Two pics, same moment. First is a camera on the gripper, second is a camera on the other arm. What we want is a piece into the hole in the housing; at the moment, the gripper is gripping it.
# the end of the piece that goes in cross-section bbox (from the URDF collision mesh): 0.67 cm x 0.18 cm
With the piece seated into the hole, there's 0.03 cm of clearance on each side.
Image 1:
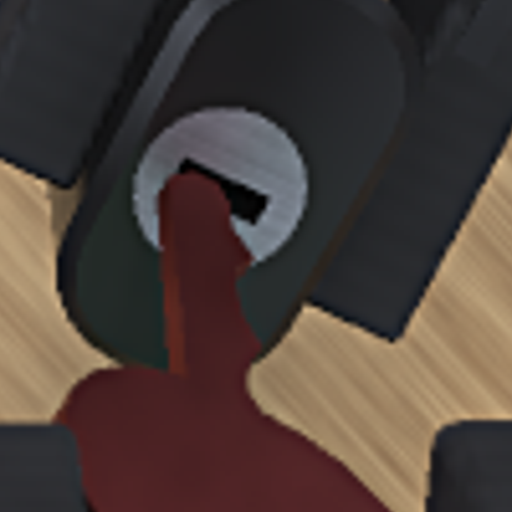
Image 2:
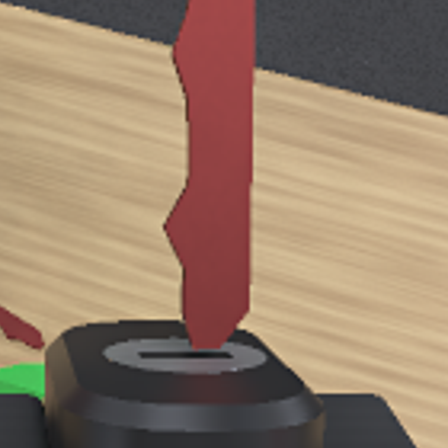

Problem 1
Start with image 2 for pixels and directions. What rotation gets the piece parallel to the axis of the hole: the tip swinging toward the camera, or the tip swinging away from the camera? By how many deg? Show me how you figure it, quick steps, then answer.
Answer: If it were straight, the piece would be seen about 78° from end-on
It's seen about 84° from end-on
Its rear end leans 84 - 78 = 6° away from the camera, so its tip points toward the camera
Final answer: Away, 6 degrees
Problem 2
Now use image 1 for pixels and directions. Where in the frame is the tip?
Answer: [200, 187]
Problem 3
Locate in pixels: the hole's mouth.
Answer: [220, 191]
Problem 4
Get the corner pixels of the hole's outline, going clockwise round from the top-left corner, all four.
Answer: [184, 156], [271, 198], [255, 226], [168, 185]
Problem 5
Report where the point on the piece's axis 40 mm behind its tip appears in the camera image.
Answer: [235, 489]
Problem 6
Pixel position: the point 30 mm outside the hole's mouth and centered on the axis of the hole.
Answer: [266, 359]
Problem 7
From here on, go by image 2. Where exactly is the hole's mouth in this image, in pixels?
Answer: [184, 354]
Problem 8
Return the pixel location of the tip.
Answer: [204, 348]
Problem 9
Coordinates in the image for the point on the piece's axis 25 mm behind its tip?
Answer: [208, 19]
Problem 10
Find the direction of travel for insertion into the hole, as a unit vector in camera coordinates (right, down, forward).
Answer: [0.00, 0.96, 0.28]
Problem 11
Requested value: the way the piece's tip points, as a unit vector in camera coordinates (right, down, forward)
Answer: [0.02, 0.99, 0.17]
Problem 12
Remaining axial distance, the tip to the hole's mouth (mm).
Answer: 0.5 mm
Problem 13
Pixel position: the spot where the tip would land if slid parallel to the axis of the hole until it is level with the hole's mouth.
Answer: [204, 354]
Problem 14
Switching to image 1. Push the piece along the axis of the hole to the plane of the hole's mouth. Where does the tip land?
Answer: [199, 185]
